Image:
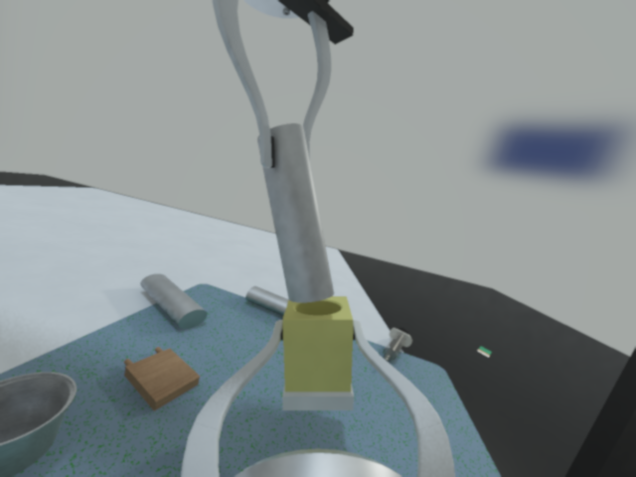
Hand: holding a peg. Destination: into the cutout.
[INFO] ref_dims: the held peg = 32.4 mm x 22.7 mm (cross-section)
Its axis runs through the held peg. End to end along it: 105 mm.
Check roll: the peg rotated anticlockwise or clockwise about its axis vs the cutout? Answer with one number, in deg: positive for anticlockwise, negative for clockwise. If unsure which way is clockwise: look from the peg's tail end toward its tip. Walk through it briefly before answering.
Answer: Across its tip, its midline runs from (291, 296) to (333, 295)
Matched to the cutout, that would run from (286, 300) to (335, 291)
So it's rolled about 27° clockwise
Final answer: -27

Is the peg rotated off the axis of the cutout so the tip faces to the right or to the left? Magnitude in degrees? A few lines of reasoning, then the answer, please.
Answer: Tip at (311, 296)
50 mm back along its center line: (296, 220)
If it were straight, that would be at (310, 219)
The difference has a component of 14.6 px to the left
At about 1.6 px/mm, that's 14.6 / 1.6 = 9.1 mm
Its tail end leans asin(9.1 / 50) = 10° that way, so its tip points to the right
Final answer: 10 deg right

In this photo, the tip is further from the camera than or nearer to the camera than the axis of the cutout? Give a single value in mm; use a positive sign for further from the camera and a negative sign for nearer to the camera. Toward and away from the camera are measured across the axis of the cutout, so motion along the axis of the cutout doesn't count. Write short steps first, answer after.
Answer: Tip at (311, 296), cutout at (318, 306)
Gap along the axis ≈ 12.6 mm
Pushed straight in, it lands at (311, 314)
Its miss has a component of 7.5 px nearer to the camera
Scale that way ≈ 0.71 px/mm
Offset = 7.5 / 0.71 = 10.6 mm
Final answer: -10.6

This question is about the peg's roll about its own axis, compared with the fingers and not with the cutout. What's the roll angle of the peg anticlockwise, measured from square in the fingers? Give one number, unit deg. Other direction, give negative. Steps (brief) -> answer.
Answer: Across its tip, its midline runs from (291, 296) to (333, 295)
Square in the fingers, that would run from (294, 294) to (329, 297)
So it's rolled about 14° anticlockwise
Final answer: 14

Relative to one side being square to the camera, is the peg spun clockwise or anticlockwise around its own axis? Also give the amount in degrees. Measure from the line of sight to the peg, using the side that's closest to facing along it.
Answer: 33 deg clockwise

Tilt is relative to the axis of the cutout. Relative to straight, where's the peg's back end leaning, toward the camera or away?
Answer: It's leaning away from the camera.

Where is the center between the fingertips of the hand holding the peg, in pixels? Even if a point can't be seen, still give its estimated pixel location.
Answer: (287, 169)

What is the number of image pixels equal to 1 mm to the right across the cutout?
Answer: 1.4

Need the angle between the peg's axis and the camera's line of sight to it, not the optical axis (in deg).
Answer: 74

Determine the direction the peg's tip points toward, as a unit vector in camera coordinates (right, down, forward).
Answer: [0.18, 0.98, 0.05]

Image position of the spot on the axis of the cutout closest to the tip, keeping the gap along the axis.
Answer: (318, 289)
